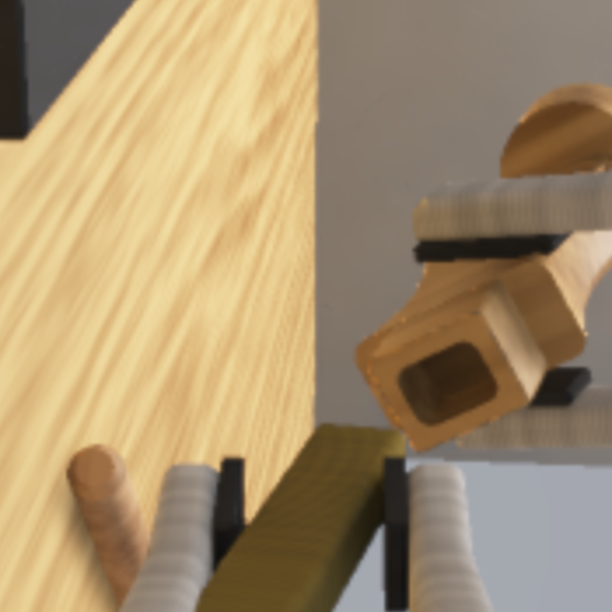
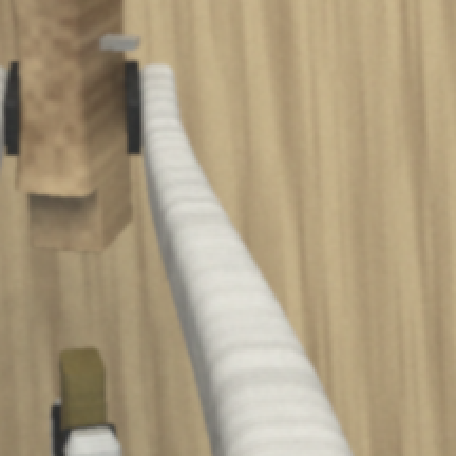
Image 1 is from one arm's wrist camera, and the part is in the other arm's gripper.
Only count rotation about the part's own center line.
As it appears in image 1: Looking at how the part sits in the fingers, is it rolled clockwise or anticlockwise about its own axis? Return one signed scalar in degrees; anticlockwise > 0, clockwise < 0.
21
